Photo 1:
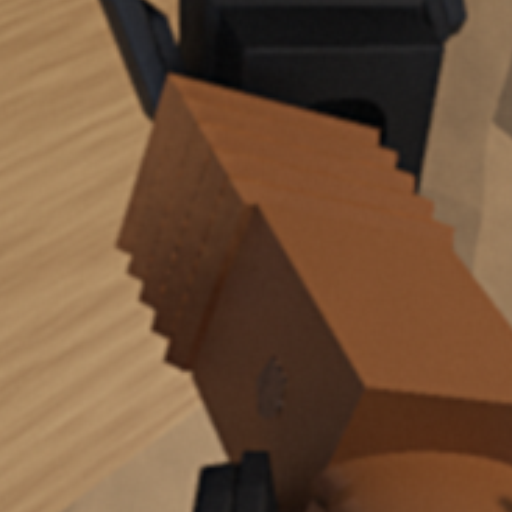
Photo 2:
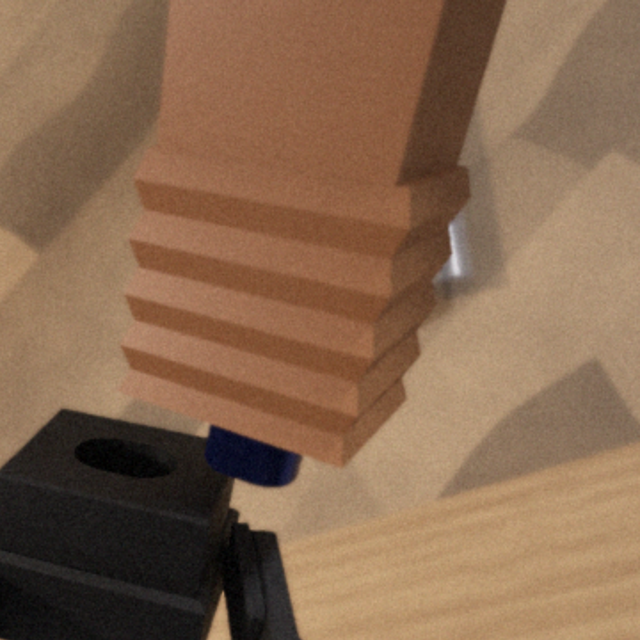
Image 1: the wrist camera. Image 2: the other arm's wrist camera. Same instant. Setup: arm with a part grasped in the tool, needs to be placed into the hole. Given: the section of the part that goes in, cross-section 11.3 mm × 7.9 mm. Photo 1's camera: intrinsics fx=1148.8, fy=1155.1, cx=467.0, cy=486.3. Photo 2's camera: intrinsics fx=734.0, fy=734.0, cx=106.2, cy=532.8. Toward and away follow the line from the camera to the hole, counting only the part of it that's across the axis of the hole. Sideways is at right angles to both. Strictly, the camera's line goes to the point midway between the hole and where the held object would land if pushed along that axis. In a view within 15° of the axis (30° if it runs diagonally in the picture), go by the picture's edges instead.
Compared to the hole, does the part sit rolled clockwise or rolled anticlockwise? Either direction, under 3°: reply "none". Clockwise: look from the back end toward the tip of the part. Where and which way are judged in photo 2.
Clockwise

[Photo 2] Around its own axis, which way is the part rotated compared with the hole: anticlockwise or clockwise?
Clockwise

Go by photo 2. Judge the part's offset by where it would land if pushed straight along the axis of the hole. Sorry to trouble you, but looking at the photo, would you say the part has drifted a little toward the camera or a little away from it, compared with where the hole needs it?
toward

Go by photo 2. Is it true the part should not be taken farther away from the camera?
No

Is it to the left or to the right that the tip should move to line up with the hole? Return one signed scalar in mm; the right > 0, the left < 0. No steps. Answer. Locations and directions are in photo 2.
-14.9

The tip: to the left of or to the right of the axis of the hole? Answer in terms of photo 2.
Right

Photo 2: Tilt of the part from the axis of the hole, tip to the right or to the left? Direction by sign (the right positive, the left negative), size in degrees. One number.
0.7

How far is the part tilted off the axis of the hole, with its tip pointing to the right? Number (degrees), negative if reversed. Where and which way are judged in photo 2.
0.7

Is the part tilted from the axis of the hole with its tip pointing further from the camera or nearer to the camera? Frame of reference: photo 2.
Further

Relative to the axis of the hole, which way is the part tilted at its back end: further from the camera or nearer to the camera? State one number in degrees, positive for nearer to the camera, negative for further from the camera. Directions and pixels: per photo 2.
2.4
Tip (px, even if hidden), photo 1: (226, 149)
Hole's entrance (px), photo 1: (339, 133)
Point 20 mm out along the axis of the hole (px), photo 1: (399, 225)
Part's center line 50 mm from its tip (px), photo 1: (385, 417)
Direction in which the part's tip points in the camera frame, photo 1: [-0.42, -0.67, 0.61]
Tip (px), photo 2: (250, 466)
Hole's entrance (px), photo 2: (125, 457)
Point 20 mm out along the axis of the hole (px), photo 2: (143, 291)
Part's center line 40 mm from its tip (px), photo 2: (331, 60)
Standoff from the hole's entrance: 2.1 mm
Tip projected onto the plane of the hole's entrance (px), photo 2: (247, 483)
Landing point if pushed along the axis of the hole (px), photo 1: (220, 139)

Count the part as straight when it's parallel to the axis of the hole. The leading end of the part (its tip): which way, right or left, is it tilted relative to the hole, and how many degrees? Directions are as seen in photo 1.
Left, 1.6°

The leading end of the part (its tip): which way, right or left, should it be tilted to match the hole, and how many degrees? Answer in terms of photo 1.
Right, 1.6°
